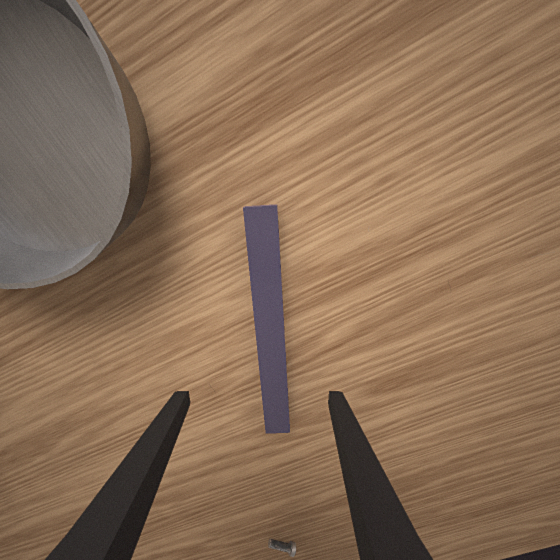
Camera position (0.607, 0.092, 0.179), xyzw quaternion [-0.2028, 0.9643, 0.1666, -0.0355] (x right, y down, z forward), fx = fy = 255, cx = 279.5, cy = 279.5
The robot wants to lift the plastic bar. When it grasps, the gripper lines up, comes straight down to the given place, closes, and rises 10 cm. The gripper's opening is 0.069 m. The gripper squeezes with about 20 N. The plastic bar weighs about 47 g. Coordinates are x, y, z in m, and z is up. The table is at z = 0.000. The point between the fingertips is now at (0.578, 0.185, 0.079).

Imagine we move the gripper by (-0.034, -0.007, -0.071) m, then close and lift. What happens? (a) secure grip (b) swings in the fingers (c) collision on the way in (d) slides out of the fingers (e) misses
c

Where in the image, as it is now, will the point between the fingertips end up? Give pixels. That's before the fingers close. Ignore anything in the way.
(310, 333)

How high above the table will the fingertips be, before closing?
0.008 m

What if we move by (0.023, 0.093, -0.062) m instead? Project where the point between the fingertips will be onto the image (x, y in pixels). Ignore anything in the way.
(196, 412)

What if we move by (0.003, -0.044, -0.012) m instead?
(289, 310)

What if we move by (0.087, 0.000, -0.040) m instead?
(130, 299)

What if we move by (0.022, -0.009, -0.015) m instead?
(229, 349)

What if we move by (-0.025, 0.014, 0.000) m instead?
(293, 430)

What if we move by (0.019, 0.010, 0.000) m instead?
(216, 399)

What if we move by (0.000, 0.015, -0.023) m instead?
(252, 385)
